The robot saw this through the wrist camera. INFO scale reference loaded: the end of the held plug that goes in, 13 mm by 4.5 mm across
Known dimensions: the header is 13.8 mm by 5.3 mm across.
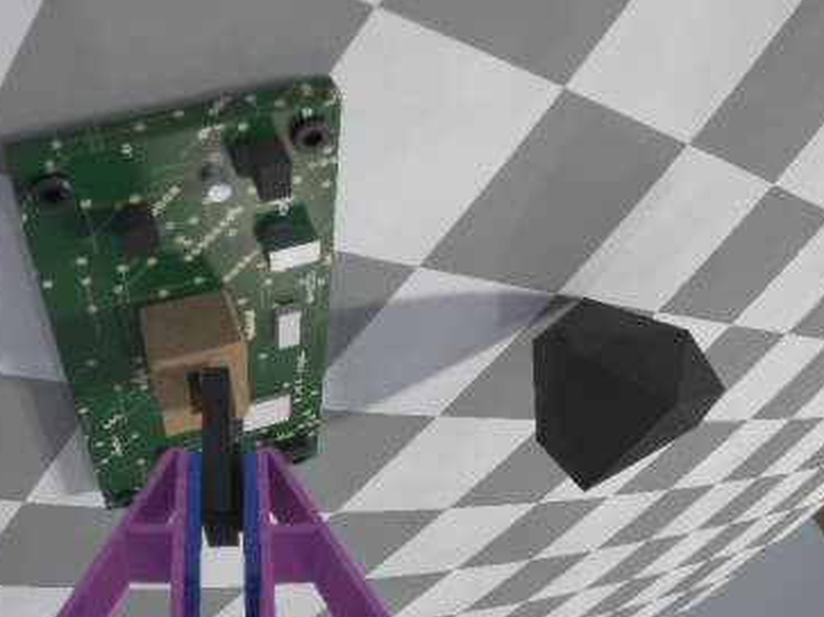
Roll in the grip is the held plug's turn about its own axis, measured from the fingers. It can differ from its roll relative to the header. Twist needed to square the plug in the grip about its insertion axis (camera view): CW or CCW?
CW
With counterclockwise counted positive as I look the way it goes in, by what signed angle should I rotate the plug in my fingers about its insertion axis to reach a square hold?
-5°
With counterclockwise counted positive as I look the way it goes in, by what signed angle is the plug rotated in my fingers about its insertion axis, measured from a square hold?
5°
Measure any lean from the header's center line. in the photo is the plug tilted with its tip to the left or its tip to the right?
right
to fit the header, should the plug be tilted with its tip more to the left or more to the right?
left
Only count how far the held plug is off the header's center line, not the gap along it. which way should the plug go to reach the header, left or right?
left
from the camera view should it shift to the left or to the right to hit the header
to the left
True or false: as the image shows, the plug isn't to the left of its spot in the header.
True
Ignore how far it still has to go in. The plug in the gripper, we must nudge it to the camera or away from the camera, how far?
Away from the camera, 1.9 mm.
